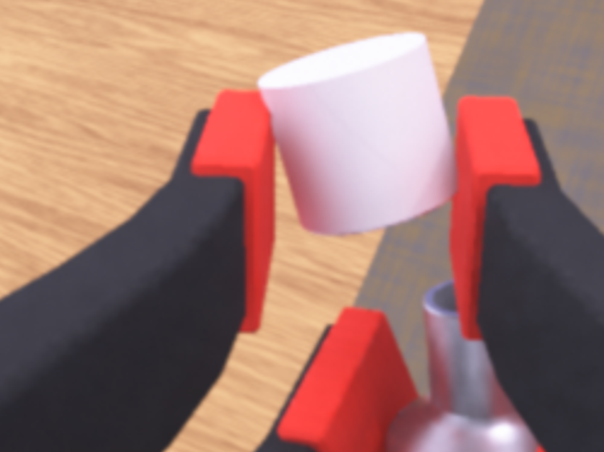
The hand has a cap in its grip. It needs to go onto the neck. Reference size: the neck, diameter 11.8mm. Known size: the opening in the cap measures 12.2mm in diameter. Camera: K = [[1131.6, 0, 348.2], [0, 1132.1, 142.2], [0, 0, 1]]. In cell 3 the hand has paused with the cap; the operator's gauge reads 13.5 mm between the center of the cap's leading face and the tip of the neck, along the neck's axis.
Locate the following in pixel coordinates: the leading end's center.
[381, 203]
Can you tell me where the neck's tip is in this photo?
[476, 295]
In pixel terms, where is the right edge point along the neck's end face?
[530, 291]
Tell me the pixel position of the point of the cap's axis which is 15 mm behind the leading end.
[342, 61]
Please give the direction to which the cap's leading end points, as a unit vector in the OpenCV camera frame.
[0.26, 0.94, 0.23]
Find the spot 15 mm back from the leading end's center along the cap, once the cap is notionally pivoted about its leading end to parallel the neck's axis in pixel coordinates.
[368, 57]
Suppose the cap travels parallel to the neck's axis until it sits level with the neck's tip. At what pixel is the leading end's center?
[392, 326]
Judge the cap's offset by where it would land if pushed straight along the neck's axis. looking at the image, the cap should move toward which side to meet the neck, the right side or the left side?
the right side
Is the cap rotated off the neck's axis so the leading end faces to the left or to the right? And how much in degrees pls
Right, 10°
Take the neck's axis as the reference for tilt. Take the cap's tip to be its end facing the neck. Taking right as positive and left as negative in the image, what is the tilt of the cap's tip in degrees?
10°
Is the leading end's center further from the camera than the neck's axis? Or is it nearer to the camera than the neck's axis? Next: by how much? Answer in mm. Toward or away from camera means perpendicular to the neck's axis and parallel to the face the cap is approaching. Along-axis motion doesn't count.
Nearer, 7 mm
